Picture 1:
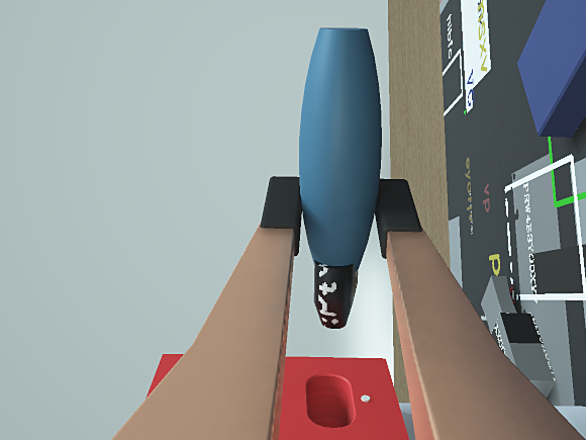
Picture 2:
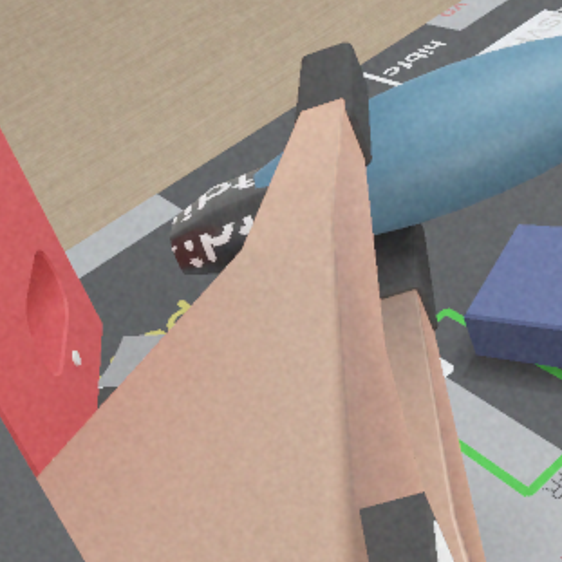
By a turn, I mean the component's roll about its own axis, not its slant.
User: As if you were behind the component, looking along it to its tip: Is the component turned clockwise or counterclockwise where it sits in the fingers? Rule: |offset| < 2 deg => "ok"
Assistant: Clockwise
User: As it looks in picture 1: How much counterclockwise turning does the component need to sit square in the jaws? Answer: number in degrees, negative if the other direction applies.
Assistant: 9
